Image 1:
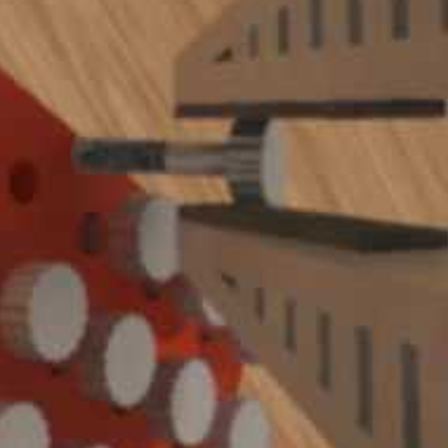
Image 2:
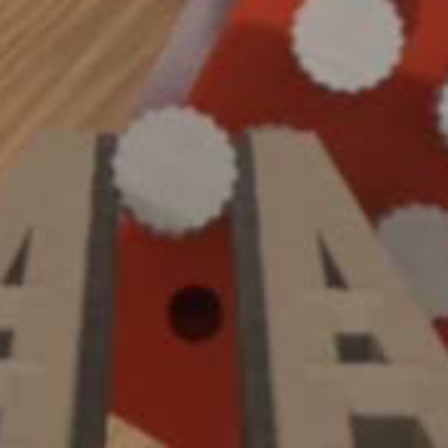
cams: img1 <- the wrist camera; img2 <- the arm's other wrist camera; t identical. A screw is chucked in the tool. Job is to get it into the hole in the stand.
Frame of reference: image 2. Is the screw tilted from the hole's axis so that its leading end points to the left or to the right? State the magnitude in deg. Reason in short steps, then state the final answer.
Leading end at (165, 208)
10 mm back along its center line: (170, 186)
If it were straight, that would be at (164, 221)
The difference has a component of 6.2 px to the right
At about 16.2 px/mm, that's 6.2 / 16.2 = 0.4 mm
Its back end leans asin(0.4 / 10) = 2° that way, so its leading end points to the left
=> left, 2°
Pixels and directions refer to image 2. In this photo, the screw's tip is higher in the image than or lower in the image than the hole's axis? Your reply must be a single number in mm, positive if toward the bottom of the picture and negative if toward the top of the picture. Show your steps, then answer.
Leading end at (165, 208), hole at (195, 313)
Gap along the axis ≈ 0.4 mm
Pushed straight in, it lands at (165, 208)
Its miss has a component of 105.7 px toward the top of the picture
Scale that way ≈ 15.13 px/mm
Offset = 105.7 / 15.13 = 7.0 mm
=> -7.0
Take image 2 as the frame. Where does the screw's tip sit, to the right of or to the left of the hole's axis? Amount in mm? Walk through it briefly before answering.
Leading end at (165, 208), hole at (195, 313)
Gap along the axis ≈ 0.4 mm
Pushed straight in, it lands at (165, 208)
Its miss has a component of 29.0 px to the left
Scale that way ≈ 14.64 px/mm
Offset = 29.0 / 14.64 = 2.0 mm
=> left, 2.0 mm
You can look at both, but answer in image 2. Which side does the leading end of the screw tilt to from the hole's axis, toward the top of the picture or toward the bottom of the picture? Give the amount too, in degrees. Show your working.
Leading end at (165, 208)
10 mm back along its center line: (170, 186)
If it were straight, that would be at (164, 221)
The difference has a component of 34.9 px toward the top of the picture
At about 16.64 px/mm, that's 34.9 / 16.64 = 2.1 mm
Its back end leans asin(2.1 / 10) = 12° that way, so its leading end points toward the bottom of the picture
=> down, 12°
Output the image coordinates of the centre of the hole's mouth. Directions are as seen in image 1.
(24, 181)
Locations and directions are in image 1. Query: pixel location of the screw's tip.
(79, 153)
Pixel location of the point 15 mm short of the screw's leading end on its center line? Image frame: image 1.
(249, 160)
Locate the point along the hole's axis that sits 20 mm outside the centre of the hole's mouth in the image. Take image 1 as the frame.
(239, 187)
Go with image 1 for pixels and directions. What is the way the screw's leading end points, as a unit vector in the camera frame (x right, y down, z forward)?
[-0.91, 0.00, 0.42]
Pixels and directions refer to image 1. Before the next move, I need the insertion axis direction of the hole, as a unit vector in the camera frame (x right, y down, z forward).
[-0.80, 0.05, 0.60]
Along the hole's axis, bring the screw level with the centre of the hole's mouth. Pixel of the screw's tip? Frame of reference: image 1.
(75, 153)
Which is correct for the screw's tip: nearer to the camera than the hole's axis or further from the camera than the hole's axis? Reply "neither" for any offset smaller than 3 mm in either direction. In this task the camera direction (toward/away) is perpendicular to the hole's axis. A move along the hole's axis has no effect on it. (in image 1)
further
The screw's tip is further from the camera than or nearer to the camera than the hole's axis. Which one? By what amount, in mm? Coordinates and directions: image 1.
further, 6.9 mm
